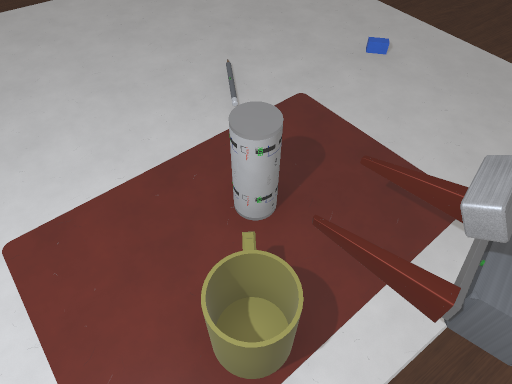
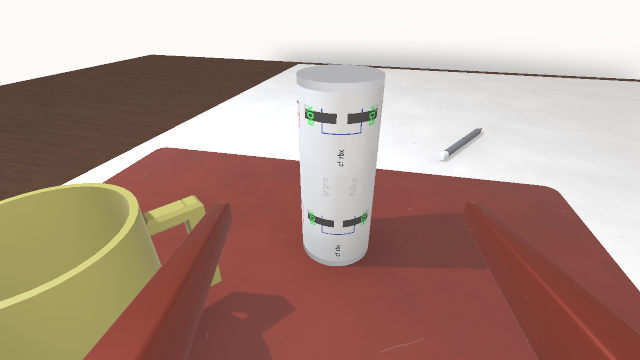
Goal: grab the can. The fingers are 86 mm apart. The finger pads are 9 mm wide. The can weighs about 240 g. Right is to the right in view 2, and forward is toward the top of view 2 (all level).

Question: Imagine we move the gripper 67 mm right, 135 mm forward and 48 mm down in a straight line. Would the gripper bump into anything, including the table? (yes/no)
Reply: yes
